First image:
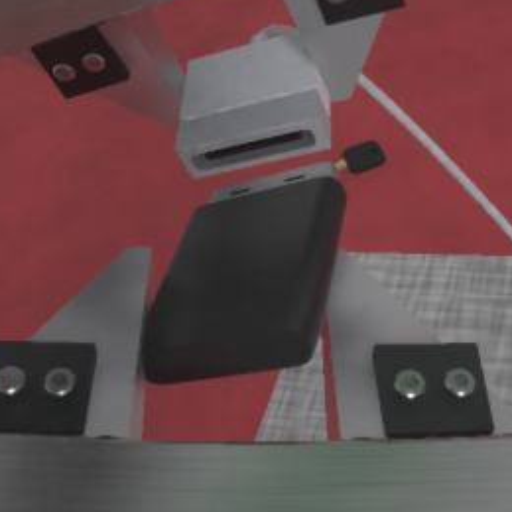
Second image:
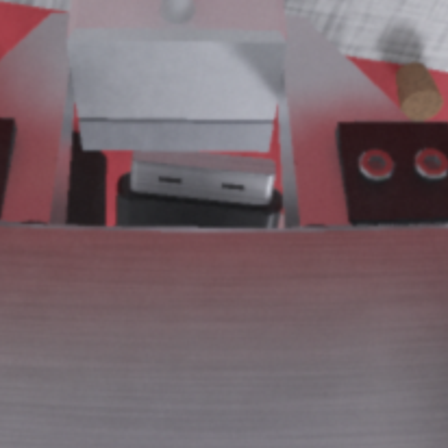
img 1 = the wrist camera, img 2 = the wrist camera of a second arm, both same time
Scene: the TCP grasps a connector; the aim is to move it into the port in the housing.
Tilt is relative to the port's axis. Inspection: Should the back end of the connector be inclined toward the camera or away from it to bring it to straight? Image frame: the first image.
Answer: The back end should be inclined 14° away from the camera.
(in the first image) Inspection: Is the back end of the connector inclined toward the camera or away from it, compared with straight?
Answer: The back end is inclined 14° toward the camera.
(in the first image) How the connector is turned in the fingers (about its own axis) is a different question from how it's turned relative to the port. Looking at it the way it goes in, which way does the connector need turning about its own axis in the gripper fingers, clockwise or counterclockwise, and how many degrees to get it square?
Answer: 25° clockwise
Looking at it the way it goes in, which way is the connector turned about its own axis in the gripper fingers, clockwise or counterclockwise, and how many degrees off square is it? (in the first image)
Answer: 25° counterclockwise
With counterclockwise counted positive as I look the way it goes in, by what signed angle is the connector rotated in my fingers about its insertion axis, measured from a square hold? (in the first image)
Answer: 25°
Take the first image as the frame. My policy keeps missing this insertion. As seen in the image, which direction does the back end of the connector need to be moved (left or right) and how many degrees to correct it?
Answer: Right, 10 degrees
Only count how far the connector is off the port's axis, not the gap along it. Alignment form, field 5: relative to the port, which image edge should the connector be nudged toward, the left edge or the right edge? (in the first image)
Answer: Left edge
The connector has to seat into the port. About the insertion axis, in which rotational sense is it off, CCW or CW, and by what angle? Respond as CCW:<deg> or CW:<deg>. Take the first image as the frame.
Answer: CCW:5
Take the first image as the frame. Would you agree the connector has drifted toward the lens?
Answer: Yes
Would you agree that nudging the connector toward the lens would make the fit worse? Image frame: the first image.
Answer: Yes
